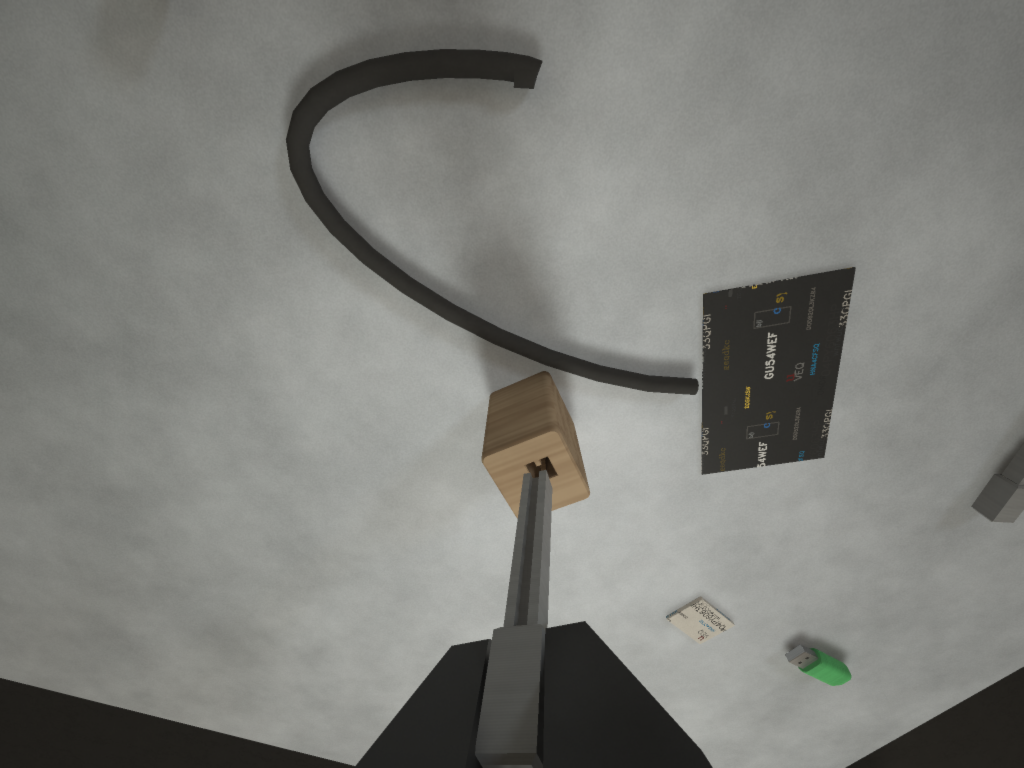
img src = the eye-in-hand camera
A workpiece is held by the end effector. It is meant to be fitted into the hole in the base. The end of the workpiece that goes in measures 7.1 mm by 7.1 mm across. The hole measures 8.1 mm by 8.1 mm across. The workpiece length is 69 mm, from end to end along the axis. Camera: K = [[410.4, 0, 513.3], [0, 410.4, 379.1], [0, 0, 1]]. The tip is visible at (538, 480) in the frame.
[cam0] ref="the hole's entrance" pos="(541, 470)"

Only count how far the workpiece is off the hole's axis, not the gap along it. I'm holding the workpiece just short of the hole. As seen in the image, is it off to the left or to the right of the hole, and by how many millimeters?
To the left, 1.3 mm
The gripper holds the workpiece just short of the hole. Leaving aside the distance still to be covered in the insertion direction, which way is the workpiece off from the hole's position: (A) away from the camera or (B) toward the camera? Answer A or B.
B
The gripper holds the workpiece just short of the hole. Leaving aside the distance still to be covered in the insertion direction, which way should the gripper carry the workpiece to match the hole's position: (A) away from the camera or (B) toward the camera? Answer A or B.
A
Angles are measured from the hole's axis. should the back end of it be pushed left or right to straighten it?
right
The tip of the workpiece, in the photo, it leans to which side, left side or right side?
right
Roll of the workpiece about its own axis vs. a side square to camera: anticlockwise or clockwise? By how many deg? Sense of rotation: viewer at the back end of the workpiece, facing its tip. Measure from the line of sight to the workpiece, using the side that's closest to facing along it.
19 deg anticlockwise
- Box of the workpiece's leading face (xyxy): [524, 469, 551, 490]
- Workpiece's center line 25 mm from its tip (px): (532, 546)
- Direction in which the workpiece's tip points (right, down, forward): [0.11, -0.44, 0.89]
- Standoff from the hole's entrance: 10.5 mm
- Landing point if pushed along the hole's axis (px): (536, 459)
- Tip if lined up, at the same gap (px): (543, 491)
